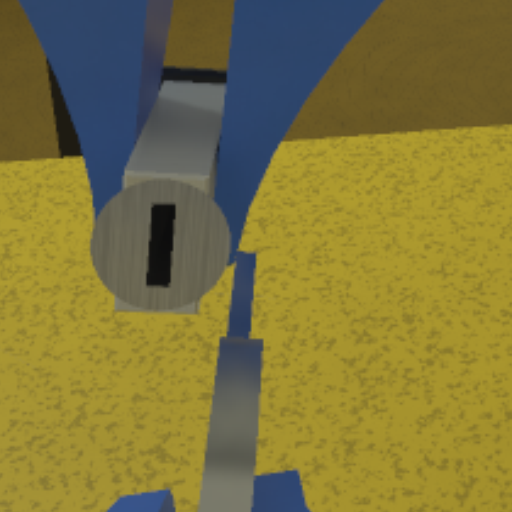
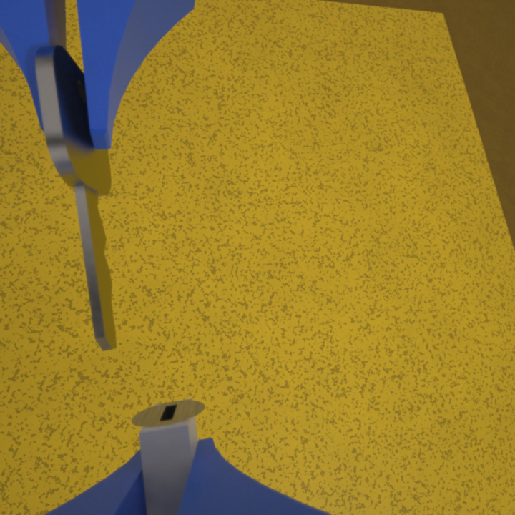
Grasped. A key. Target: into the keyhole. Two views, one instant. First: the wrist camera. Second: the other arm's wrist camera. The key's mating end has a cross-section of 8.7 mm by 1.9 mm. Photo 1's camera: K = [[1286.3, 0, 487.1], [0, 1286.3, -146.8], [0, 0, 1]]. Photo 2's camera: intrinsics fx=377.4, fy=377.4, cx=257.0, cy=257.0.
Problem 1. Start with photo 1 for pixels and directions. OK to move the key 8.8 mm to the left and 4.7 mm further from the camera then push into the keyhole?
Not yet. Swing the key's back end 2 degrees further from the camera, pivoting on its tip. Roll it 2 degrees anticlockwise, as seen from its back end. Then make that move, and guide it straight in.

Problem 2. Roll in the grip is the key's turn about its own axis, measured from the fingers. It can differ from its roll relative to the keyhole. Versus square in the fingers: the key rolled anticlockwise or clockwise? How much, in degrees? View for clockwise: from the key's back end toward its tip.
Clockwise, 14 degrees

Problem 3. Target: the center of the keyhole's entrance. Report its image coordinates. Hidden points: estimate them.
[160, 245]

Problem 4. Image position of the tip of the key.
[242, 283]

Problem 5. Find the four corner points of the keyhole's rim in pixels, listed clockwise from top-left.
[152, 202], [176, 203], [169, 287], [145, 286]

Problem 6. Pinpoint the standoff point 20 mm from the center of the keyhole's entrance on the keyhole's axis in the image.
[130, 338]

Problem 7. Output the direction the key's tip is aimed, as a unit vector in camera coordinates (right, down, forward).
[-0.15, -0.09, 0.98]

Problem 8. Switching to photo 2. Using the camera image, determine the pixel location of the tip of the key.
[109, 348]

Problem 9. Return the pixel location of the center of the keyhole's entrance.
[168, 412]

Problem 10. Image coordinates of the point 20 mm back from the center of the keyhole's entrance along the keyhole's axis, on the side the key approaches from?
[158, 314]

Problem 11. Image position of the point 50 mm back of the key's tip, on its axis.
[75, 97]

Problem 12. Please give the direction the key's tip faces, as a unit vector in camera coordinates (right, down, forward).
[0.15, 0.99, -0.02]

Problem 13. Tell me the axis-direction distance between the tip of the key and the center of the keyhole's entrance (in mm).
14.8 mm

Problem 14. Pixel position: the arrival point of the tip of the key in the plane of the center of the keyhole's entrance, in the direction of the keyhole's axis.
[117, 426]

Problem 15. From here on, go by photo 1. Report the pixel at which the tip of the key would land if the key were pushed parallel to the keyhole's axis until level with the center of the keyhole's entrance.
[252, 220]

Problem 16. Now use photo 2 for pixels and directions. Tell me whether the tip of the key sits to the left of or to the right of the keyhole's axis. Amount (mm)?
Left, 9.9 mm

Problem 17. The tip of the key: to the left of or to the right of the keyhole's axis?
Left

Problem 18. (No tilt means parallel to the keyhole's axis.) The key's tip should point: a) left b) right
a

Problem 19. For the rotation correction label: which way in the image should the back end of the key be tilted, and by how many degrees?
Right, 2°
